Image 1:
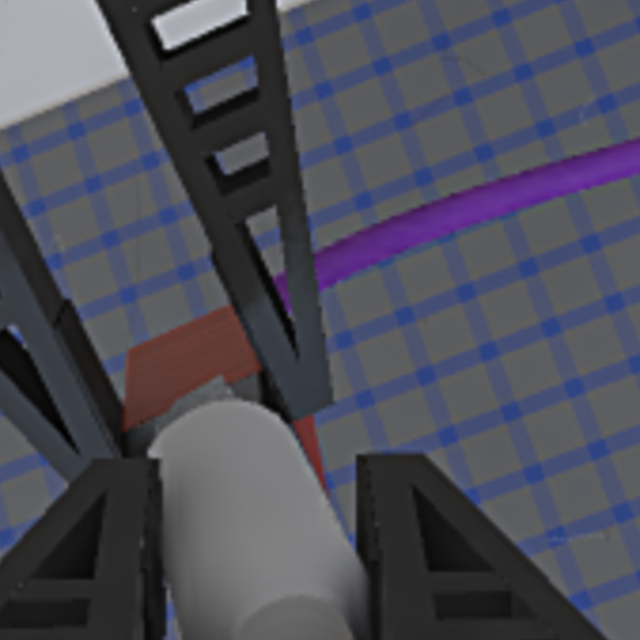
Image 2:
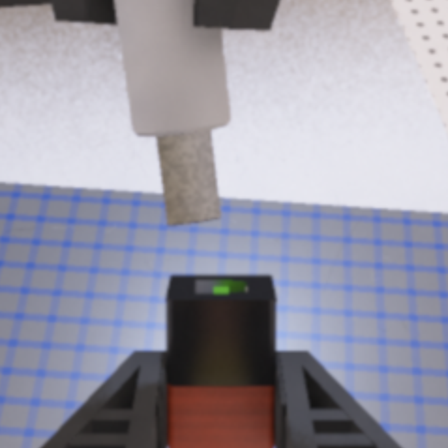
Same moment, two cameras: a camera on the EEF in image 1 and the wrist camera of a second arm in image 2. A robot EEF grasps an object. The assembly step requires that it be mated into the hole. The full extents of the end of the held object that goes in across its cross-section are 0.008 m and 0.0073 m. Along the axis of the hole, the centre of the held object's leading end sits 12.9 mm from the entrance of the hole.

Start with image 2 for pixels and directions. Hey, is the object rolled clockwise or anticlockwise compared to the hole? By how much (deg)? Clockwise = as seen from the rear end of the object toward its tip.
4° anticlockwise
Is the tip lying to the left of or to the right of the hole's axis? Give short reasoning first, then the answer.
Tip at (193, 217), hole at (221, 286)
Gap along the axis ≈ 12.9 mm
Pushed straight in, it lands at (194, 309)
Its miss has a component of 27.0 px to the left
Scale that way ≈ 6.89 px/mm
Offset = 27.0 / 6.89 = 3.9 mm
=> Left
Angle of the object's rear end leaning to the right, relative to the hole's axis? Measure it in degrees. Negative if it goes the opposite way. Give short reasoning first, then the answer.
Tip at (193, 217)
20 mm back along its center line: (174, 68)
If it were straight, that would be at (192, 67)
The difference has a component of 17.6 px to the left
At about 7.64 px/mm, that's 17.6 / 7.64 = 2.3 mm
Its rear end leans asin(2.3 / 20) = 7° that way, so its tip points to the right
=> -7
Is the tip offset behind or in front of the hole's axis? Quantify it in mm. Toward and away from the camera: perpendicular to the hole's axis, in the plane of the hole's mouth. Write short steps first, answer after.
Image 2: tip at (193, 217), hole at (221, 286)
Image 1: tip at (206, 432), hole at (230, 524)
Let g be the gap along the axis, d the offset away from image 2's camera, and s the offset to the right in image 2
s ≈ -3.9 mm
In image 2 it looks 9.3 mm out along the axis: 0.97 g + 0.23 d = 9.3
In image 1 it looks -8.1 mm out along the axis: 0.4 g + 0.85 d + 0.33 s = -8.1
Solving: g = 12.9 mm, d = -14.1 mm
=> 14.1 mm in front
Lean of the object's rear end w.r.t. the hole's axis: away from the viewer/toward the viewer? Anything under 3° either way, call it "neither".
neither
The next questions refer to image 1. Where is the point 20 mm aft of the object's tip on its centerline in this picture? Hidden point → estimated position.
(236, 508)
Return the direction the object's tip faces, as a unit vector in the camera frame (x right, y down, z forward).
[-0.15, -0.26, 0.95]
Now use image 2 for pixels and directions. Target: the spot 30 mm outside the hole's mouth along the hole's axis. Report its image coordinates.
(221, 84)
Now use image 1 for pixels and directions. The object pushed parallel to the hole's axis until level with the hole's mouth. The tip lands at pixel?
(203, 382)
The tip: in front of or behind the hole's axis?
In front
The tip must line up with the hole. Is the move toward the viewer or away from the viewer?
Away
